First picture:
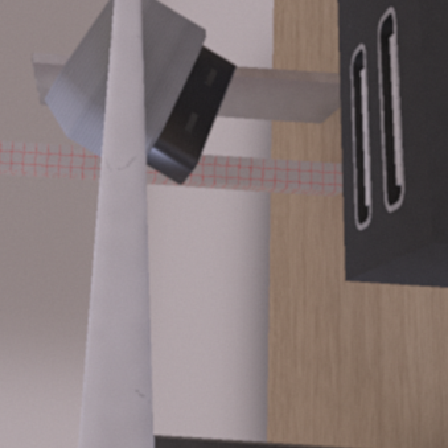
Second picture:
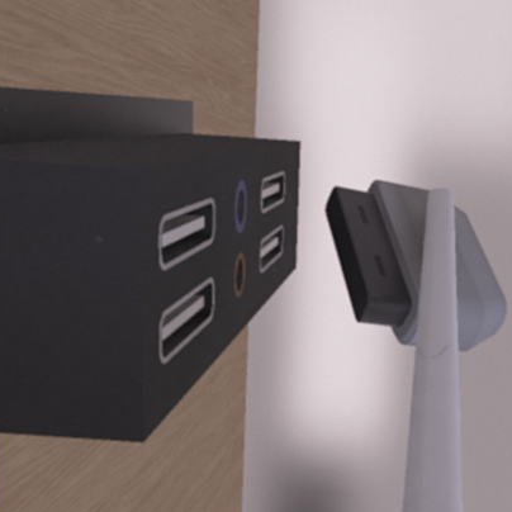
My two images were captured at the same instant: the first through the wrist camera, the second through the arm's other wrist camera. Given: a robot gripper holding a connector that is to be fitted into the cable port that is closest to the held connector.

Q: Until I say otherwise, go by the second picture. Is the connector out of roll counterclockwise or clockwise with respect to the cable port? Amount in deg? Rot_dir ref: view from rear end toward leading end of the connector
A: Counterclockwise, 29 degrees
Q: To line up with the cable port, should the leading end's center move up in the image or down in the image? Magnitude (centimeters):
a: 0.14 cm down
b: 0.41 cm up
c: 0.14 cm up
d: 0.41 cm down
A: c
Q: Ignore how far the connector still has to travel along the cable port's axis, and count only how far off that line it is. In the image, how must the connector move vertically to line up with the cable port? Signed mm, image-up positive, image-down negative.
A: +1.4 mm
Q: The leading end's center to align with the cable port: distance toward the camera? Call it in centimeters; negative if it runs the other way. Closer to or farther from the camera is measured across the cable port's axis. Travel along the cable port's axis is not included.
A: 0.03
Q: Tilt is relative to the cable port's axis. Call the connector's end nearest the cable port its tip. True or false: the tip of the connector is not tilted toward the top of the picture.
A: False
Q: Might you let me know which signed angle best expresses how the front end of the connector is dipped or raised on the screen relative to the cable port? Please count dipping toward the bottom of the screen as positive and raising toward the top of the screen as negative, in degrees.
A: -5°
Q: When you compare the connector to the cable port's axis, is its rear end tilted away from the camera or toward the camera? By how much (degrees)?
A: Away, 27 degrees
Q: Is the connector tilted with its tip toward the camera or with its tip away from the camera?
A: It's tilted 27° with its tip toward the camera.
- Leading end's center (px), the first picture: (210, 122)
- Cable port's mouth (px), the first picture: (360, 134)
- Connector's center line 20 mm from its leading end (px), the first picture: (106, 58)
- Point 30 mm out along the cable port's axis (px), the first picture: (180, 122)
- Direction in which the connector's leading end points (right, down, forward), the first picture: [0.86, 0.52, 0.02]
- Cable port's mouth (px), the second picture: (189, 230)
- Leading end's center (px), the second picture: (344, 249)
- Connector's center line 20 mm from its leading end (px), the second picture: (451, 267)
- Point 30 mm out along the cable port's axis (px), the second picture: (375, 243)
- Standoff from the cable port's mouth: 2.51 cm
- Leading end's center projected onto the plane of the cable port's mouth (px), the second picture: (189, 239)
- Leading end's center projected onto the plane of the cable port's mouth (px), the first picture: (363, 132)
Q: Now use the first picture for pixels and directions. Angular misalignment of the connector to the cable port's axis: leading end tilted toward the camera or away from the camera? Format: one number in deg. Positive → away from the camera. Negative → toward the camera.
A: 1
